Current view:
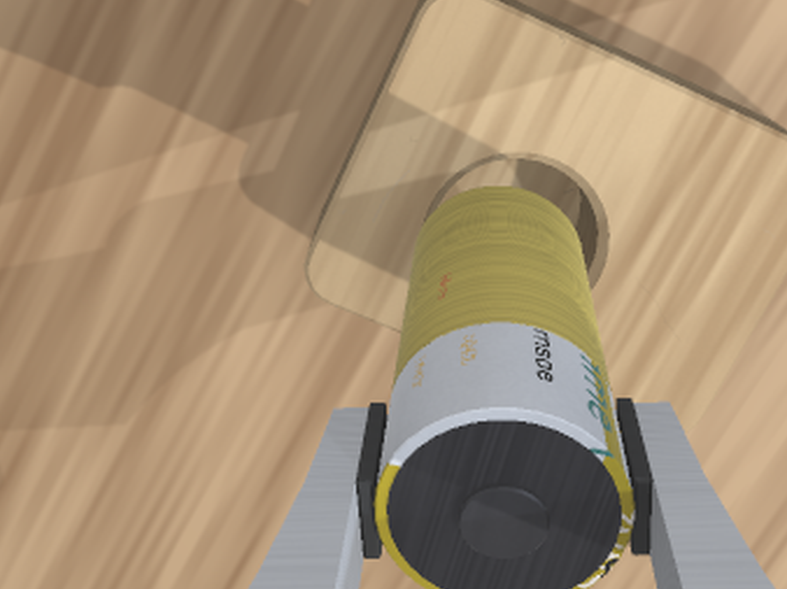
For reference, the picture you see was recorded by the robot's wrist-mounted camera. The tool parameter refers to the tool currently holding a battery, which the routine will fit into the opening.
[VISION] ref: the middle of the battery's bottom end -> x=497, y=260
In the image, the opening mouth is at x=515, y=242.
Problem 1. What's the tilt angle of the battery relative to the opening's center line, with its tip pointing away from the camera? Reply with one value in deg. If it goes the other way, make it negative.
-5
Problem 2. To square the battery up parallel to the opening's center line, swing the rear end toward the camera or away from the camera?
toward
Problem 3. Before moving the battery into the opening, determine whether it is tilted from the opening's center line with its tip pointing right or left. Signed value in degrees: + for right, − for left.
5
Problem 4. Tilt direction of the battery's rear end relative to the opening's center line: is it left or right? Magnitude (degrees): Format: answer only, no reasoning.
5° left
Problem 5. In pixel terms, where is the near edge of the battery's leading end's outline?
x=479, y=186
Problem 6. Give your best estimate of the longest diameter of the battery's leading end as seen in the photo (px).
168
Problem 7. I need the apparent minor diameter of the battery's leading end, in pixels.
147
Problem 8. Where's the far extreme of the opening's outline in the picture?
x=532, y=318
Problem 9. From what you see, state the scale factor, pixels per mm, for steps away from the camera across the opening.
4.5
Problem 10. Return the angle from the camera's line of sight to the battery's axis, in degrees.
31
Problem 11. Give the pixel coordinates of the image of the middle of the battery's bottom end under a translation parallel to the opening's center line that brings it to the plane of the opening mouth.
x=494, y=244
